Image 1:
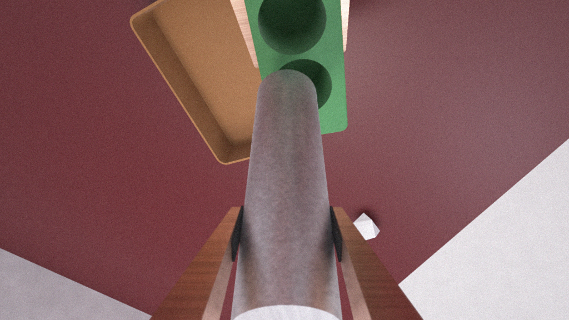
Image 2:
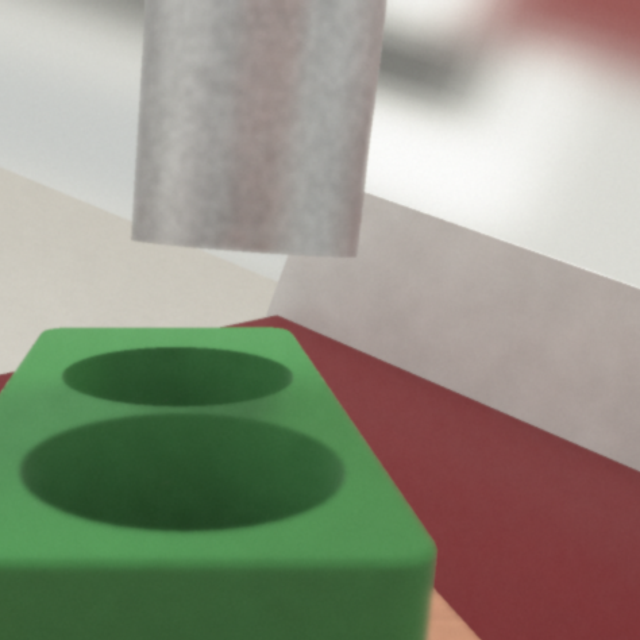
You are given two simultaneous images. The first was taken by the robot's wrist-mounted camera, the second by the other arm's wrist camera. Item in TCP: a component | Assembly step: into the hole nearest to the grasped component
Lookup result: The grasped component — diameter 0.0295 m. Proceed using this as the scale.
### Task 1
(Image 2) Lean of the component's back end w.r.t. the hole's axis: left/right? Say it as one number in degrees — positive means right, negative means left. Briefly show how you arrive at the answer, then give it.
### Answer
Leading end at [242, 247]
20 mm back along its center line: [257, 87]
If it were straight, that would be at [247, 85]
The difference has a component of 10.5 px right
At about 7.98 px/mm, that's 10.5 / 7.98 = 1.3 mm
Its back end leans asin(1.3 / 20) = 4° that way, so its leading end points left
Answer: 4
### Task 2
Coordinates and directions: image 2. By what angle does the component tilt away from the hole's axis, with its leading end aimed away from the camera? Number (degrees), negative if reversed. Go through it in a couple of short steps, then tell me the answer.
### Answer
Leading end at [242, 247]
20 mm back along its center line: [257, 87]
If it were straight, that would be at [247, 85]
The difference has a component of 1.0 px away from the camera
At about 0.68 px/mm, that's 1.0 / 0.68 = 1.5 mm
Its back end leans asin(1.5 / 20) = 4° that way, so its leading end points towards the camera
Answer: -4
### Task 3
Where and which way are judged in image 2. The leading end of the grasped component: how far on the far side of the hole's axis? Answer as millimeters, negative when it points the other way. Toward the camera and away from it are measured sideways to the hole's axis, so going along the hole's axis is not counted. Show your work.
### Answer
Image 2: leading end at [242, 247], hole at [177, 372]
Image 1: leading end at [286, 96], hole at [301, 88]
Let g be the gap along the axis, d the offset away from image 2's camera, and s the offset to the right in image 2
s ≈ 8.8 mm
In image 2 it looks 16.6 mm out along the axis: 0.97 g + 0.26 d - 0.01 s = 16.6
In image 1 it looks 2.2 mm out along the axis: 0.45 g + 0.89 d - 0.09 s = 2.2
Solving: g = 18.9 mm, d = -6.2 mm
Answer: -6.2
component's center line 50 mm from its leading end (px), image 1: [286, 164]
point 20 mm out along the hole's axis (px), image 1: [305, 106]
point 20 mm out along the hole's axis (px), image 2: [178, 233]
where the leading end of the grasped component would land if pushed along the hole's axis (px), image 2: [239, 385]
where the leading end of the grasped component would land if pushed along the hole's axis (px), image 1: [284, 80]
